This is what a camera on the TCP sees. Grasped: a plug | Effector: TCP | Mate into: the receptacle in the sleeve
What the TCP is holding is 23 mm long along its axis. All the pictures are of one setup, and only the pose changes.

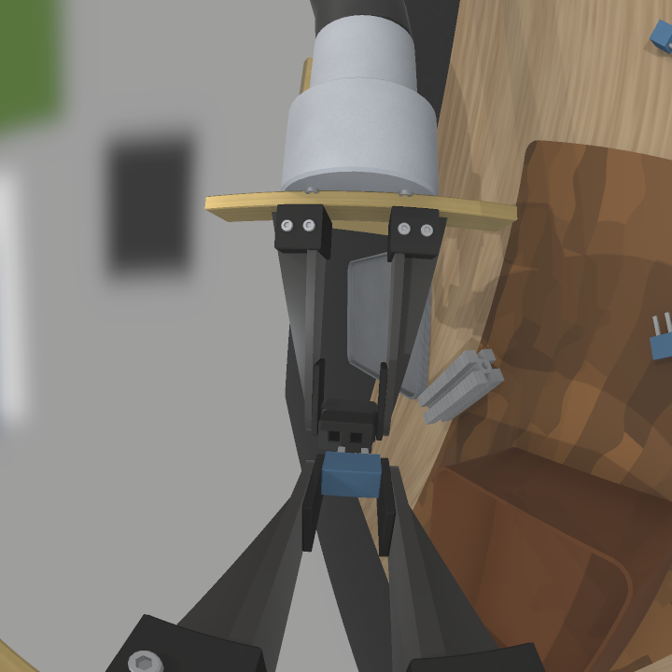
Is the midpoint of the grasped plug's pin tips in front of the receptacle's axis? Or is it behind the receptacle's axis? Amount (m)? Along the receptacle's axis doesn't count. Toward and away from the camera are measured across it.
Behind, 0.0015 m
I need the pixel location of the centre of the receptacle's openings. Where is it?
(345, 437)

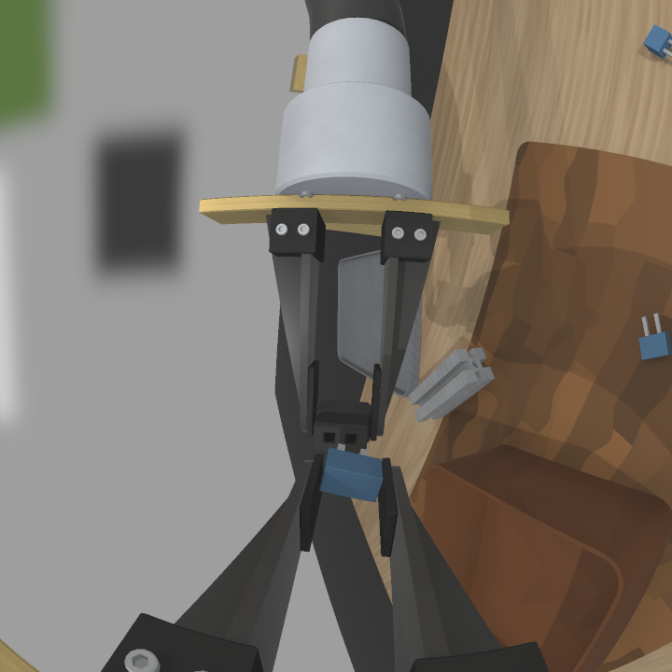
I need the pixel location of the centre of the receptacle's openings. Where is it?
(340, 438)

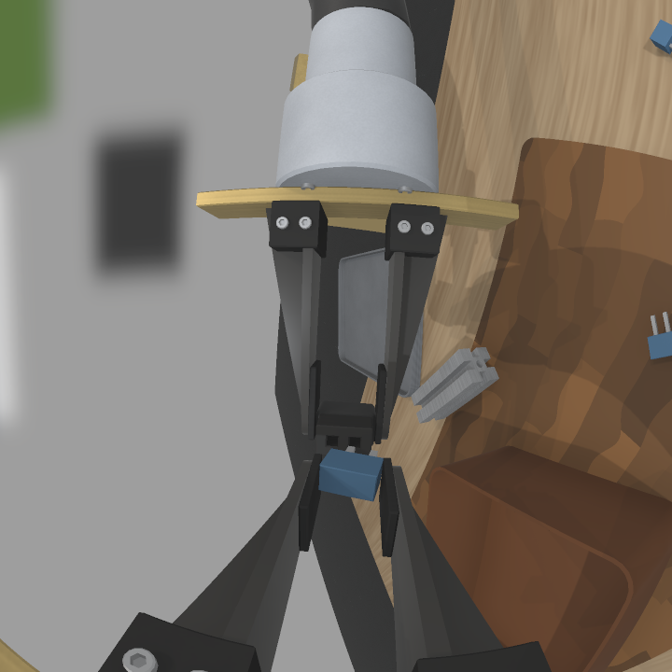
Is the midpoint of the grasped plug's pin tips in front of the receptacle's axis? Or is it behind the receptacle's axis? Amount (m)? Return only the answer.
Behind, 0.0017 m
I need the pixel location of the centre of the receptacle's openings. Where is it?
(343, 442)

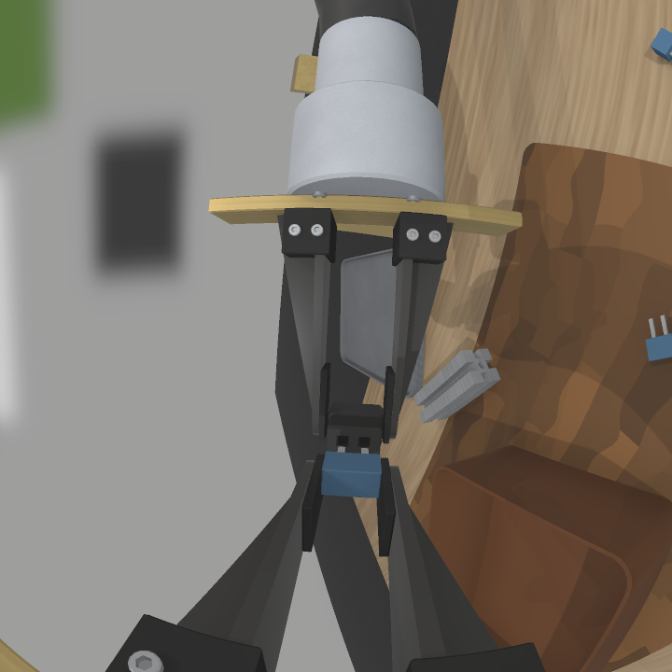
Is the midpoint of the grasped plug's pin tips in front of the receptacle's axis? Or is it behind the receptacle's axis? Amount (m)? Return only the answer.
0.0000 m
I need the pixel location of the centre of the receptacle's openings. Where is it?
(353, 442)

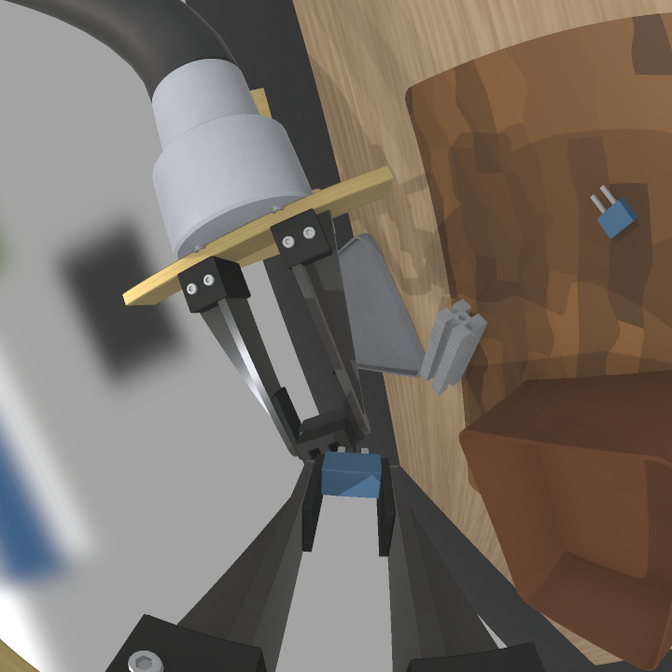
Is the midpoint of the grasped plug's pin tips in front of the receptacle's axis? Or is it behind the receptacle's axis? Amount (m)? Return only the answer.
In front, 0.0054 m
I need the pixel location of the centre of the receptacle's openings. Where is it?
(325, 451)

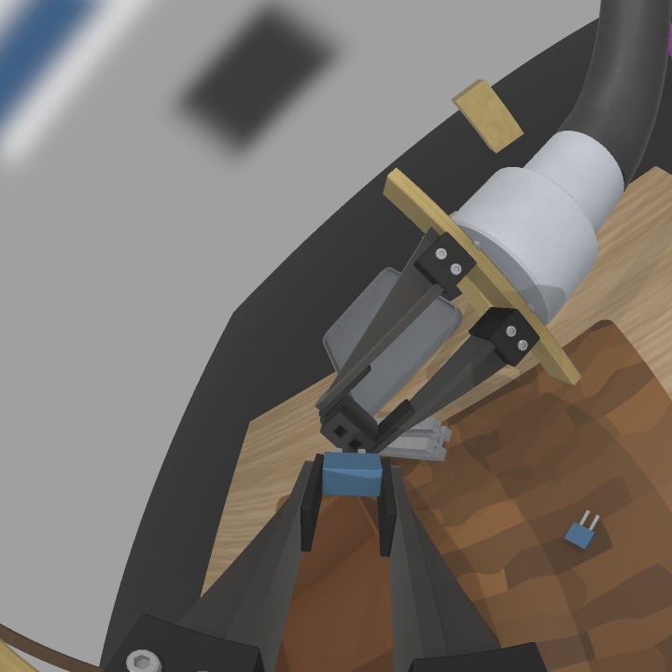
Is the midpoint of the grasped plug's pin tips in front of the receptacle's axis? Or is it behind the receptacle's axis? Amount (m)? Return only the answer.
In front, 0.0019 m
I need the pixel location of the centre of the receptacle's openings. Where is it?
(347, 438)
